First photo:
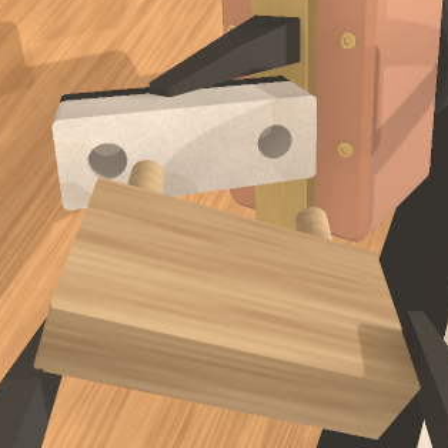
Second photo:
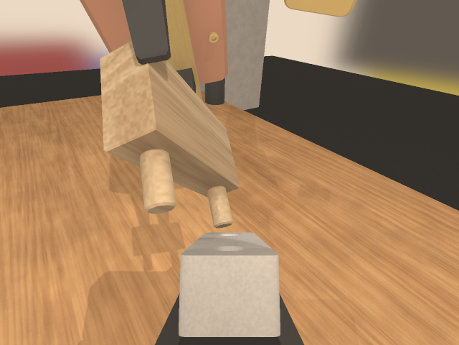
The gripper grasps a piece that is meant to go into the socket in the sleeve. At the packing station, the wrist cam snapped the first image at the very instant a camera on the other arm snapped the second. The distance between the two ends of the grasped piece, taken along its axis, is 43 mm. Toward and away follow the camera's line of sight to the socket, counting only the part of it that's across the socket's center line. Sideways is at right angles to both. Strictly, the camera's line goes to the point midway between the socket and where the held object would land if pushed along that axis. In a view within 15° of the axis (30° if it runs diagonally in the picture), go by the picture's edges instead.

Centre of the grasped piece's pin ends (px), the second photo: (199, 219)
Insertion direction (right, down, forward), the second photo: [0.00, 0.99, -0.15]
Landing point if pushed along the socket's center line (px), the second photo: (198, 242)
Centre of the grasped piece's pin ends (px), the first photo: (231, 195)
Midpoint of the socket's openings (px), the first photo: (194, 151)
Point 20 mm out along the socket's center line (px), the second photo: (229, 177)
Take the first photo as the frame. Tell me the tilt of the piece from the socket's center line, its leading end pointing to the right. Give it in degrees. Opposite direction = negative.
17.4
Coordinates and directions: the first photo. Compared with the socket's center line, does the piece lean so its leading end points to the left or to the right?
Right
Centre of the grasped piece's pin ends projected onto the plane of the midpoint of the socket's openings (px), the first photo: (225, 183)
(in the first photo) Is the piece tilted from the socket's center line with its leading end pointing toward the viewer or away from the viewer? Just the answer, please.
Toward
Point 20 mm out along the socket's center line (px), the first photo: (211, 187)
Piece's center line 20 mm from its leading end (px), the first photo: (231, 263)
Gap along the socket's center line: 6.6 mm
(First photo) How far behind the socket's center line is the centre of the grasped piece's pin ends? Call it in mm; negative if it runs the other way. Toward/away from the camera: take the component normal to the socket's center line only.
10.8
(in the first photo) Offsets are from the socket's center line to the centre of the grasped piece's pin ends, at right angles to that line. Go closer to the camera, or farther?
Closer.
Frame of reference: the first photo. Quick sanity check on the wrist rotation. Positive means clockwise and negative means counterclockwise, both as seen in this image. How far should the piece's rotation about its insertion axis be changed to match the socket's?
-20.1°
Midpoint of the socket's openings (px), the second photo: (229, 240)
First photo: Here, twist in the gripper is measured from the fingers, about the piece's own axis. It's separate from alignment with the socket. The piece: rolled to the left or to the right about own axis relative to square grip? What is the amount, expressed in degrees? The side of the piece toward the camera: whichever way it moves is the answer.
20.1 deg right
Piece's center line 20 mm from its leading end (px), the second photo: (188, 159)
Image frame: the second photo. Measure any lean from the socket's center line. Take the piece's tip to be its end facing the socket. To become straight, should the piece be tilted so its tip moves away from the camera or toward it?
It should be tilted so its tip moves away from the camera.
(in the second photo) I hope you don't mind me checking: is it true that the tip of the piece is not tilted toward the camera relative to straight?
No
